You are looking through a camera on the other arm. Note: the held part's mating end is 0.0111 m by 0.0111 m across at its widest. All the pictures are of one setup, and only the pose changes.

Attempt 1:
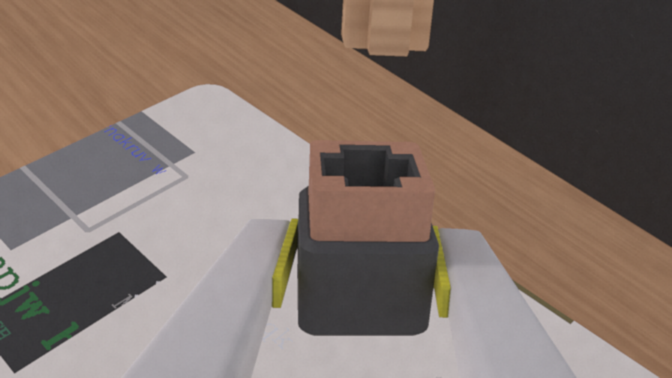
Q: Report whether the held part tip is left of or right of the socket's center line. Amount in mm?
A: right, 0.8 mm
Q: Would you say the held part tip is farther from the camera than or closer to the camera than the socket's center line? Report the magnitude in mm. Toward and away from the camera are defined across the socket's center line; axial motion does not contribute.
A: farther, 1.5 mm
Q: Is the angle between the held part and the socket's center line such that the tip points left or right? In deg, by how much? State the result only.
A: left, 0.4°
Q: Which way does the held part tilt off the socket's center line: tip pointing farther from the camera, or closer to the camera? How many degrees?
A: closer, 1.3°
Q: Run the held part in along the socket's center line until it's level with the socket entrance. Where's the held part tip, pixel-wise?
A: (374, 160)

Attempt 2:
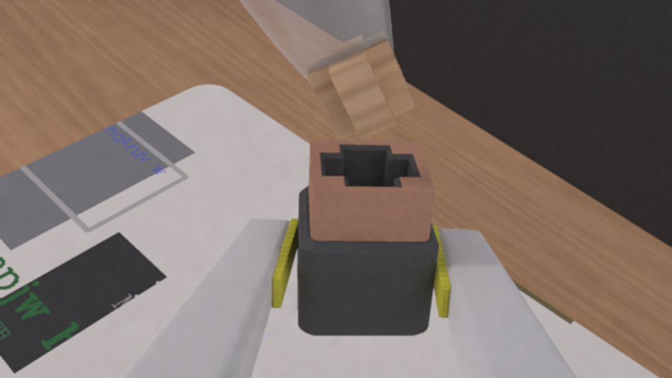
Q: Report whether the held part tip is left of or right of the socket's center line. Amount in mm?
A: right, 0.4 mm
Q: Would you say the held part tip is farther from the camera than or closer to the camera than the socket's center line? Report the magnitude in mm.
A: closer, 2.2 mm
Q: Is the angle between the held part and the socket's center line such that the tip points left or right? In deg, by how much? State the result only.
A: right, 27.0°
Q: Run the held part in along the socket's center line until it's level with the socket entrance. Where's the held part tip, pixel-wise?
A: (371, 171)

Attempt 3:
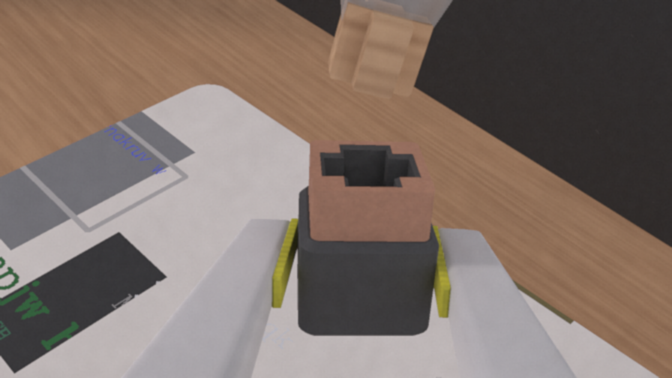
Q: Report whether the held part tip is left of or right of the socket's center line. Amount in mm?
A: left, 1.0 mm
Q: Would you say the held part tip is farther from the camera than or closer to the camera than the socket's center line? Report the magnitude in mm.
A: closer, 1.1 mm
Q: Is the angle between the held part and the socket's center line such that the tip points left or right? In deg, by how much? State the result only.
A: left, 12.6°
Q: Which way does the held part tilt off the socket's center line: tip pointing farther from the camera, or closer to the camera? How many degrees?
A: closer, 2.0°
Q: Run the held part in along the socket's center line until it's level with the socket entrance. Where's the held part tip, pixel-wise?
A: (361, 167)

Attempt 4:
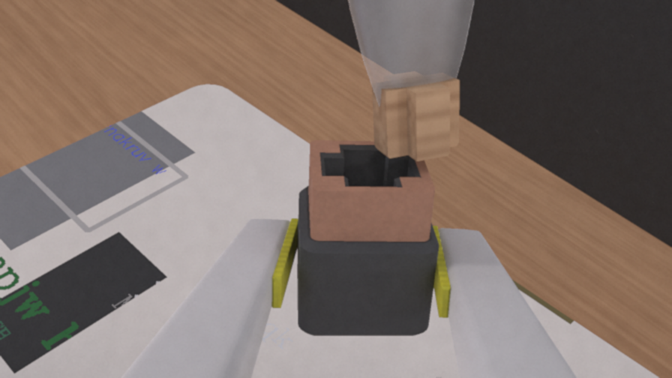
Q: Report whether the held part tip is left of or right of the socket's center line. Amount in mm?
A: right, 6.6 mm
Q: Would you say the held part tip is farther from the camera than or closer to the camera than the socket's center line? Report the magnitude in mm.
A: farther, 3.2 mm
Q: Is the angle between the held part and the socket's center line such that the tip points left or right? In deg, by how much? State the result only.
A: right, 6.4°
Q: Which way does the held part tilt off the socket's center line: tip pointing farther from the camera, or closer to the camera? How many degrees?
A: closer, 4.0°
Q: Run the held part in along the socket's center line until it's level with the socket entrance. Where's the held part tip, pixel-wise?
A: (415, 159)

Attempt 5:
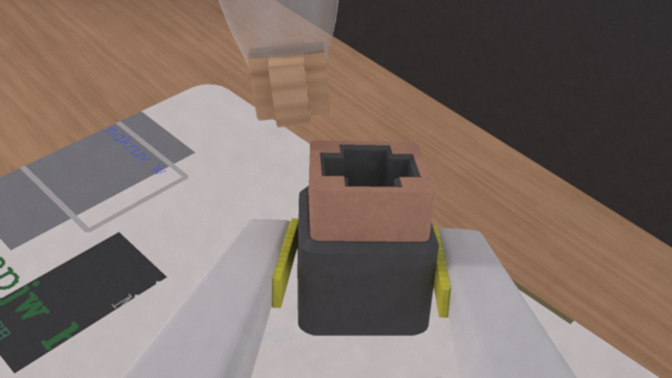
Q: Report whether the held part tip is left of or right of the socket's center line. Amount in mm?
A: left, 11.5 mm
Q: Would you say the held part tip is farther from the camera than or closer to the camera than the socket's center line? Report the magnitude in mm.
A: farther, 10.3 mm
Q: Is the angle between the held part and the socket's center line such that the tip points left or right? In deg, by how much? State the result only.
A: right, 7.3°
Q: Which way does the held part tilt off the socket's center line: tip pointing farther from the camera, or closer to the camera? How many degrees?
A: farther, 4.4°
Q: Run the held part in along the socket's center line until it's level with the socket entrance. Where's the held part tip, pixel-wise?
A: (293, 132)

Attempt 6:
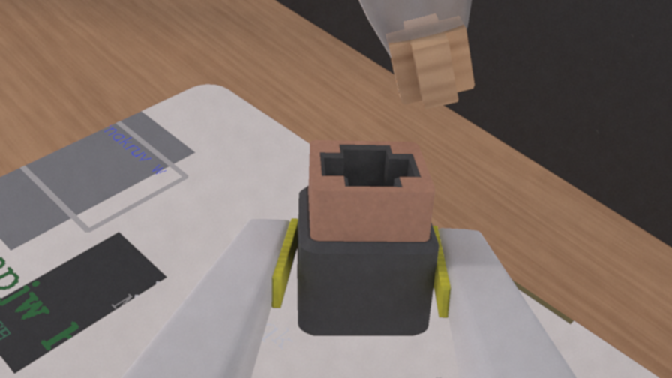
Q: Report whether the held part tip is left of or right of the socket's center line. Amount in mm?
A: right, 8.7 mm
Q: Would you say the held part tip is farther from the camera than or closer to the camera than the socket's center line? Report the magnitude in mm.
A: farther, 12.7 mm
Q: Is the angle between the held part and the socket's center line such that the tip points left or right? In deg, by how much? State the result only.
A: right, 15.4°
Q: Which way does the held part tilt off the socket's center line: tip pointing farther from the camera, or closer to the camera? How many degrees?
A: farther, 9.0°
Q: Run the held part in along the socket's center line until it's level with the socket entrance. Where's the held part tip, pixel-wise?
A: (430, 135)

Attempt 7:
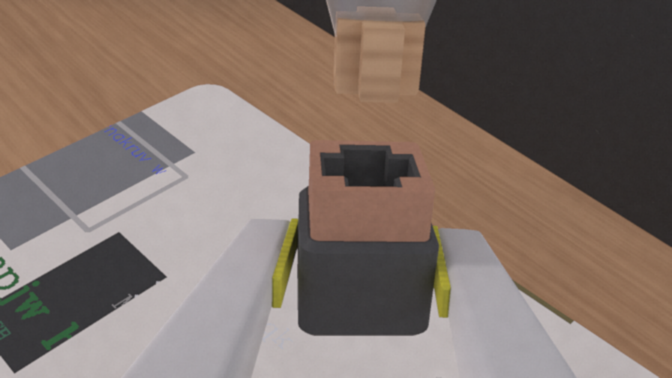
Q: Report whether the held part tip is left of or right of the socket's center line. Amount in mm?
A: 0.0 mm
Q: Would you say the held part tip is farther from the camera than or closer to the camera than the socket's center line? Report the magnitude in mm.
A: 0.0 mm
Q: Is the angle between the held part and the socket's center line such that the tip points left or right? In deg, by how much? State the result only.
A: 0.0°
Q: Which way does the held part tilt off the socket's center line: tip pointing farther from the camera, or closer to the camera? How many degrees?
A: 0.0°
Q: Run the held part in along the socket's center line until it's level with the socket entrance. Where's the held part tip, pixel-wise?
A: (369, 164)
